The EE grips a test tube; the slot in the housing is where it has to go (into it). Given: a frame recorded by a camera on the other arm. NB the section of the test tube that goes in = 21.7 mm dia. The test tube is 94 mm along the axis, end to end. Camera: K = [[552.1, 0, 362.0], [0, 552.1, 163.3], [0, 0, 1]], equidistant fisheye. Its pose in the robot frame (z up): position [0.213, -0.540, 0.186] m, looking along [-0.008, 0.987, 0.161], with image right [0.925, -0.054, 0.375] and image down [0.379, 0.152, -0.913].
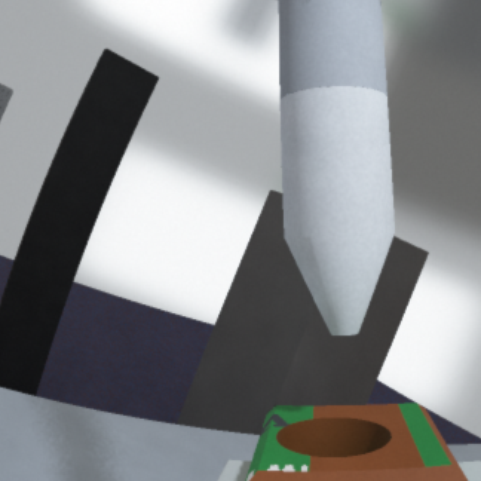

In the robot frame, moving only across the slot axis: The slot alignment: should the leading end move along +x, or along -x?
-x
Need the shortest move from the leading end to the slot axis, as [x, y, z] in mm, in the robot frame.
[-2.3, -1.8, -1.0]
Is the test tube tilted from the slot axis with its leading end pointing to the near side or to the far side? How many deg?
near side, 1°
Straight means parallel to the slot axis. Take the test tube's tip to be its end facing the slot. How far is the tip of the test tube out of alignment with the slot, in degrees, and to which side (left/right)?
2 degrees, right
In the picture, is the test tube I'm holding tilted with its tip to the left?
No
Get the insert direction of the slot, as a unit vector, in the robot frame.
[0.38, 0.03, -0.92]
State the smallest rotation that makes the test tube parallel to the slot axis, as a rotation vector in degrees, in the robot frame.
[1, 2, 0]
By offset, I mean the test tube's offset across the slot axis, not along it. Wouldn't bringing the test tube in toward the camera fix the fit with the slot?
Yes
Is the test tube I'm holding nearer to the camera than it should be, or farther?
It's farther than it should be.
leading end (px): (344, 333)
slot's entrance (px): (333, 435)
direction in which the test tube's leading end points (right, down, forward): [0.05, 0.99, -0.14]
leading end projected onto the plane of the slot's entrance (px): (346, 432)
